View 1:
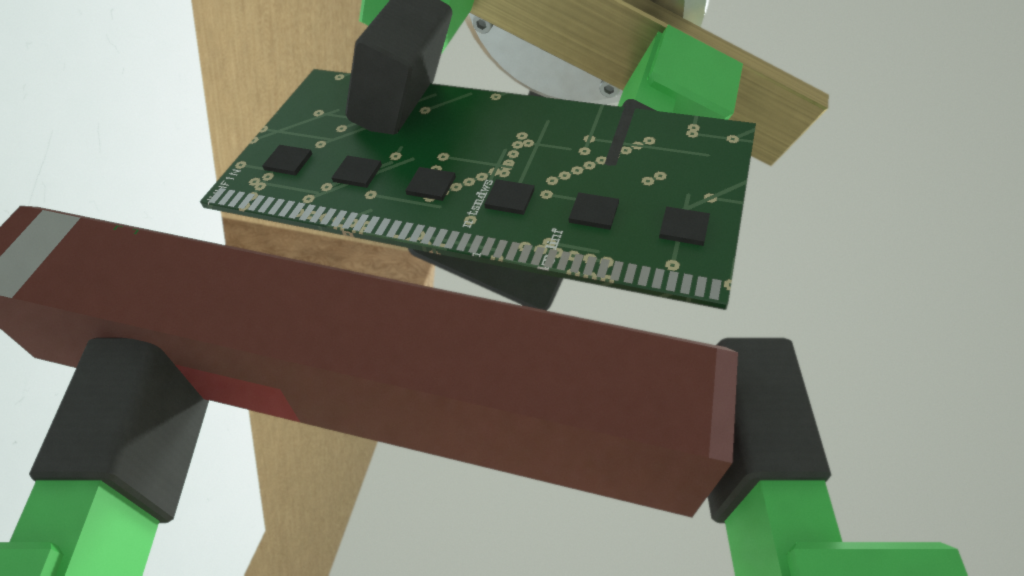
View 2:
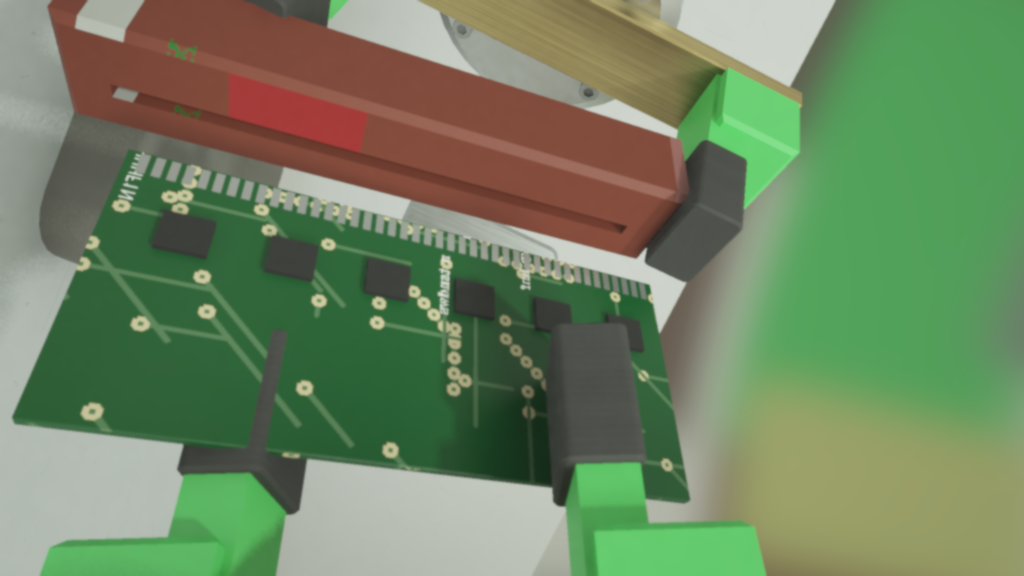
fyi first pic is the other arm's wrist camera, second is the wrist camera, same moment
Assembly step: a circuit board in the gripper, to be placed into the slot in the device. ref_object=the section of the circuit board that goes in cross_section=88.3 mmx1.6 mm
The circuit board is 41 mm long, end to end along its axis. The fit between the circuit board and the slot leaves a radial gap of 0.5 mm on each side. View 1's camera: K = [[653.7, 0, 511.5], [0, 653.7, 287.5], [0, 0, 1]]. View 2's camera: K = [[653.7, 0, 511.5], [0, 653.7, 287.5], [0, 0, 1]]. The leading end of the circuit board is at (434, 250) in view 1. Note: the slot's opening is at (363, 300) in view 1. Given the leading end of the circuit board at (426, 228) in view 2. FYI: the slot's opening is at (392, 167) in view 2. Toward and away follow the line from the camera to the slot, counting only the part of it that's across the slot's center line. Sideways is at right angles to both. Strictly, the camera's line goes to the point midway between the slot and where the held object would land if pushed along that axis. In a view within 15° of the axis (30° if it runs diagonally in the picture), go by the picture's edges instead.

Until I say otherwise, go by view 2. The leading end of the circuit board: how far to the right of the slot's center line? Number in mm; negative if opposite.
7
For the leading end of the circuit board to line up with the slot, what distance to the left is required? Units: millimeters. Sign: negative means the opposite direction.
7
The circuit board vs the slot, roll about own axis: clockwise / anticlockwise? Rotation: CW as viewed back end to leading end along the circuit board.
clockwise
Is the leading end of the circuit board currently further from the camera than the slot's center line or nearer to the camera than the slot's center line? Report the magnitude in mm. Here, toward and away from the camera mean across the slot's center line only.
1 mm further
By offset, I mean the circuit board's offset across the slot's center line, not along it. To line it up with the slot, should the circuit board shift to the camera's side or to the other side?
the camera's side
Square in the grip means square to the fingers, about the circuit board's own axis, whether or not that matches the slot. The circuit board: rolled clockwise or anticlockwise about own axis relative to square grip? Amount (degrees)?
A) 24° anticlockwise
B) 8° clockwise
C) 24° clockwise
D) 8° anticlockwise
C
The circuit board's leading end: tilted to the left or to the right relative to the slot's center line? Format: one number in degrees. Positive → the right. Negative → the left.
-4
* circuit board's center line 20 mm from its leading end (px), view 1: (478, 167)
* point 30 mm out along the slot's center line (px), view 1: (427, 163)
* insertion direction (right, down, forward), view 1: [-0.24, 0.78, -0.57]
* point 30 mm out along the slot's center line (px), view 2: (363, 311)
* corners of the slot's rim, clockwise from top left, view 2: (119, 86), (621, 224), (615, 232), (121, 99)
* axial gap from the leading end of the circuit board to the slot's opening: 11 mm
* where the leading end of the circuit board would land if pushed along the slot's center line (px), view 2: (433, 179)
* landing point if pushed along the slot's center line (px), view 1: (410, 309)
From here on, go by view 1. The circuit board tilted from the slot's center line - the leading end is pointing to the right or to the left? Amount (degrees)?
4° left
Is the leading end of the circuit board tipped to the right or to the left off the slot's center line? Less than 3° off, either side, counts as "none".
left
